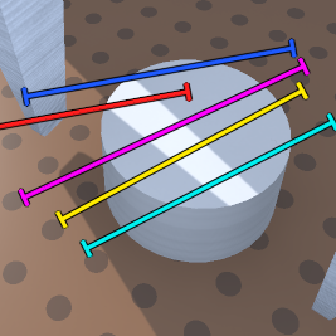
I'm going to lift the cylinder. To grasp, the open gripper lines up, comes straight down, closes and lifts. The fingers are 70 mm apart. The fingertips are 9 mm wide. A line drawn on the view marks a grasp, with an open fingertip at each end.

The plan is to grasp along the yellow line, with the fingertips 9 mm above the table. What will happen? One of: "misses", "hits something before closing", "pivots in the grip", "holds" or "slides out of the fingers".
holds
